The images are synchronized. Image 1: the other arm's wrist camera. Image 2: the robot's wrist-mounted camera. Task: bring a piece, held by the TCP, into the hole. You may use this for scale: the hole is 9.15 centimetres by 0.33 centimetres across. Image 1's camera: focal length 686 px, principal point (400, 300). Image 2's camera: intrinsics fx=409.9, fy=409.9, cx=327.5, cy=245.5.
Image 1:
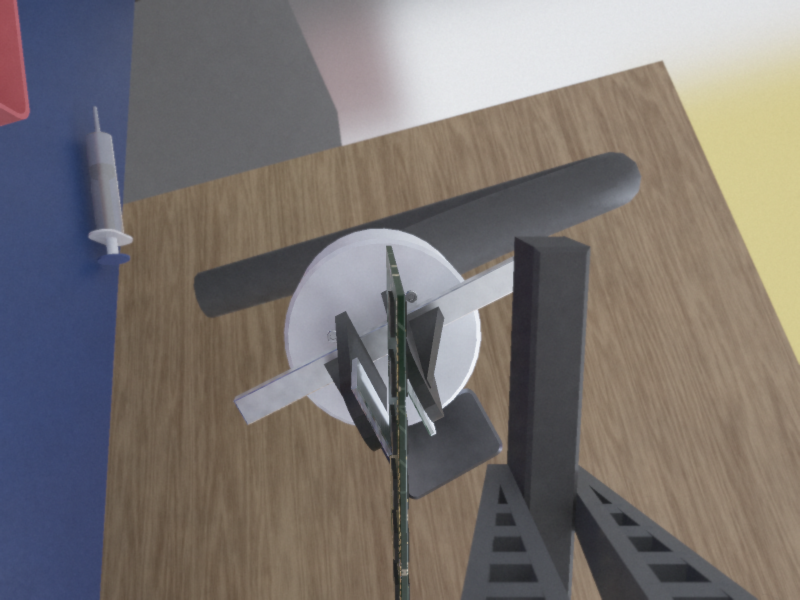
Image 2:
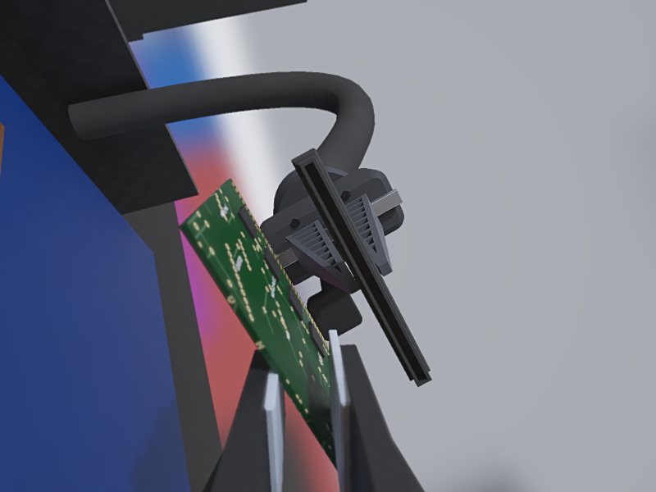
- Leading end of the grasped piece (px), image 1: (403, 497)
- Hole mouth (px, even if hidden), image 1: (521, 465)
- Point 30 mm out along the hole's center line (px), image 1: (495, 413)
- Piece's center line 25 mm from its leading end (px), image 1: (397, 445)
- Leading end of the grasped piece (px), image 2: (297, 297)
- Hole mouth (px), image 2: (370, 281)
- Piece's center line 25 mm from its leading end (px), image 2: (300, 333)
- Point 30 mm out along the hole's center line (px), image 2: (391, 316)
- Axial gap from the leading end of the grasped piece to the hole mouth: 4 mm
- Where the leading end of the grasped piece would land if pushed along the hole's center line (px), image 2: (297, 293)
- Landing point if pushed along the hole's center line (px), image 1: (404, 505)
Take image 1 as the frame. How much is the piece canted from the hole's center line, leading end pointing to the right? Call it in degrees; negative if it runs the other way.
0
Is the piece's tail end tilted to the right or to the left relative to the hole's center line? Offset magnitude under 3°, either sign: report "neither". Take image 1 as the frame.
neither
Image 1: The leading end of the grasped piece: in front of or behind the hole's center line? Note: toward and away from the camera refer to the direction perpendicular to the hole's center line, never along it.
Behind
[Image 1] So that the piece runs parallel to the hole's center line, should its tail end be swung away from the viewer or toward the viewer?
Away
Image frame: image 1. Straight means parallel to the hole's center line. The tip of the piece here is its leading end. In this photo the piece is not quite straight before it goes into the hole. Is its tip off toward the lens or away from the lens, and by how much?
Away from the lens, 3°
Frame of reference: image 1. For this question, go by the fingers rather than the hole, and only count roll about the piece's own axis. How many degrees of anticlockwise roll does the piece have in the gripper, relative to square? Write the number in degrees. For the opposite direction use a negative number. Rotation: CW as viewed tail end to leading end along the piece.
26
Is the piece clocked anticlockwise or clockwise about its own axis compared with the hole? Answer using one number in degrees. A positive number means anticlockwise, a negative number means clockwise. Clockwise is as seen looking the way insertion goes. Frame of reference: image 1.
-1
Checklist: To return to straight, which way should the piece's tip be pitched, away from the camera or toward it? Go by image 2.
The tip should be pitched 3° away from the camera.
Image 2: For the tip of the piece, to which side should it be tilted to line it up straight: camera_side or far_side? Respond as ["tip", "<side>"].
["tip", "far_side"]
